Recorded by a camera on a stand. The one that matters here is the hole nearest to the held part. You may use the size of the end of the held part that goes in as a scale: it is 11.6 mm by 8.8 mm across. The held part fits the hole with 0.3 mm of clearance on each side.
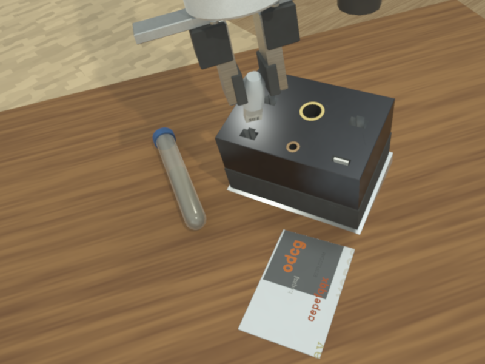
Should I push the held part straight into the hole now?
Not yet. Tilt the held part's back end 8.9° to the left and 4.9° away from the viewer, pivoting on its tip. Twist it 42.2° clockwise, as seen from its back end. Move the held part 5 mm to the left and 8 mm toward the viewer. Then slide it straight in.
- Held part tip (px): x=252, y=117
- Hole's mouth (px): x=248, y=134
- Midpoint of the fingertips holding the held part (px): x=254, y=91
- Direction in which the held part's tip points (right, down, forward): [0.00, 0.51, 0.86]
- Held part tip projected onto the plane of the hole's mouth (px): x=254, y=124
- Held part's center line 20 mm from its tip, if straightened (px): x=248, y=97
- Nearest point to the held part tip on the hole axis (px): x=247, y=127
